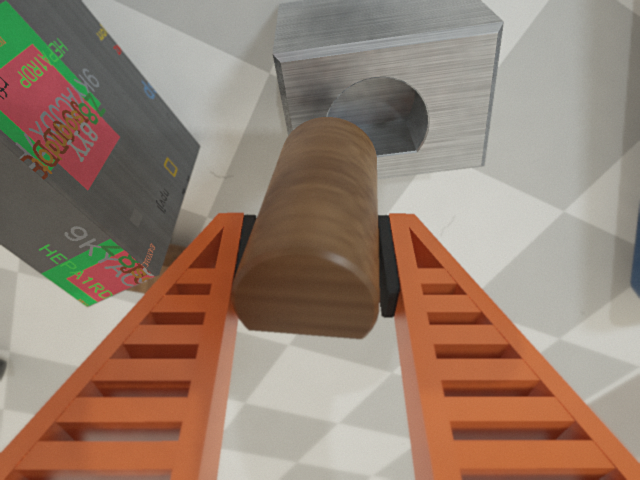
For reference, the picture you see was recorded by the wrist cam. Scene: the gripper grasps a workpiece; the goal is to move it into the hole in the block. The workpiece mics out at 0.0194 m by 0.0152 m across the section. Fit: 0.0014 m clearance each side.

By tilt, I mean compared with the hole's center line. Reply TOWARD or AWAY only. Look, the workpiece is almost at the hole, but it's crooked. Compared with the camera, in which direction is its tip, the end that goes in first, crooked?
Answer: AWAY

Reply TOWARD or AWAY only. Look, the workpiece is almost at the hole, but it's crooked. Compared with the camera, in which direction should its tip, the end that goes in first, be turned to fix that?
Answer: TOWARD

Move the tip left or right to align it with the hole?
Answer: Right

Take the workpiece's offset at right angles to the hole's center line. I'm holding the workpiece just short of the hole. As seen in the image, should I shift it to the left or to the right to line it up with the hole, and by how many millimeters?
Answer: To the right, 11.0 mm

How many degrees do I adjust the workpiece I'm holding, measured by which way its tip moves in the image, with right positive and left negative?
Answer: -6°

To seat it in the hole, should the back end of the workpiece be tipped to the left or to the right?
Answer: right

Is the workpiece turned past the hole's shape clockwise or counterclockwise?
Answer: clockwise

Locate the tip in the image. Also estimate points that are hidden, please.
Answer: x=328, y=161

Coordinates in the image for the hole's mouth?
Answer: x=376, y=128

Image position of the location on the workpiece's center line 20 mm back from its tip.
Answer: x=319, y=216

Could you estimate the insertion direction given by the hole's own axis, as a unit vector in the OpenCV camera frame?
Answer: [-0.03, -0.66, 0.75]

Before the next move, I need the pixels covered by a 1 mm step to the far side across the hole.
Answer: 4.2

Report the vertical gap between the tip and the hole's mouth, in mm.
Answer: 9.8

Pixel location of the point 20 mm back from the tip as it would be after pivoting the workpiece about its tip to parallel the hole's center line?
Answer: x=334, y=225

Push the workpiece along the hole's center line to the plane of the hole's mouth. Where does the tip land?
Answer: x=326, y=137
